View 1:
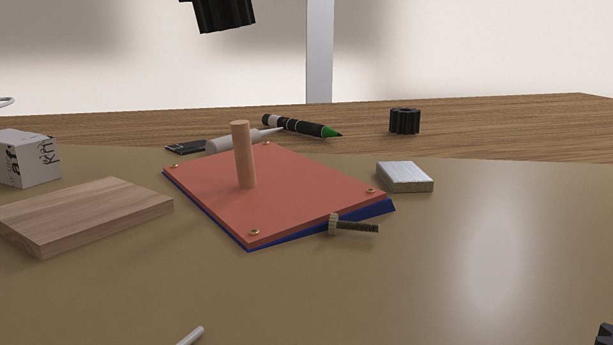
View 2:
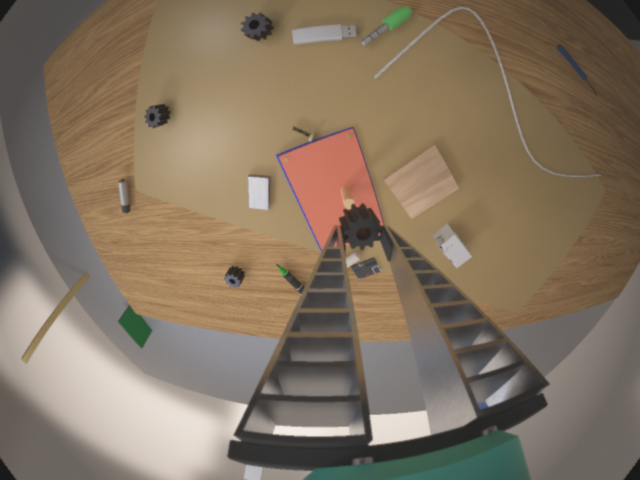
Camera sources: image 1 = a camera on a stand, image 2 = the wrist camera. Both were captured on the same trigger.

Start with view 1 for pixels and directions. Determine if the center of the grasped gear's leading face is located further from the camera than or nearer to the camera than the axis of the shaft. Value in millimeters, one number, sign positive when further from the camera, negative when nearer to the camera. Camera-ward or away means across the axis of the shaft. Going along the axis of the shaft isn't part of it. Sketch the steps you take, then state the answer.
View 1: leading end at [228, 28], shaft at [239, 122]
View 2: leading end at [356, 219], shaft at [349, 203]
Let g be the gap along the axis, d the offset away from view 1's camera, and s the offset to the right in view 1
s ≈ 0.4 mm
In view 1 it looks 42.0 mm out along the axis: 0.97 g + 0.24 d = 42.0
In view 2 it looks 11.8 mm out along the axis: 0.42 g + 0.86 d - 0.29 s = 11.8
Solving: g = 45.4 mm, d = -8.3 mm
Answer: -8.3
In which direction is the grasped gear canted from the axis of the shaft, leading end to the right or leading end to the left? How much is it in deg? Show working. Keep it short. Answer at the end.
Leading end at [228, 28]
10 mm back along its center line: [222, 4]
If it were straight, that would be at [225, 4]
The difference has a component of 2.3 px to the left
At about 2.29 px/mm, that's 2.3 / 2.29 = 1.0 mm
Its back end leans asin(1.0 / 10) = 6° that way, so its leading end points to the right
Answer: right, 6°
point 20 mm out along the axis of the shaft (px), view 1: [234, 82]
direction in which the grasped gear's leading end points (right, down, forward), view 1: [0.17, 0.91, 0.37]
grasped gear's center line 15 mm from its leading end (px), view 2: [362, 230]
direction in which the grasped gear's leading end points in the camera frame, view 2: [-0.10, -0.54, 0.84]
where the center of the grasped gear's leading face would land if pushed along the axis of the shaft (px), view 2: [349, 195]
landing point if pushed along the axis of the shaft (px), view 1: [240, 126]
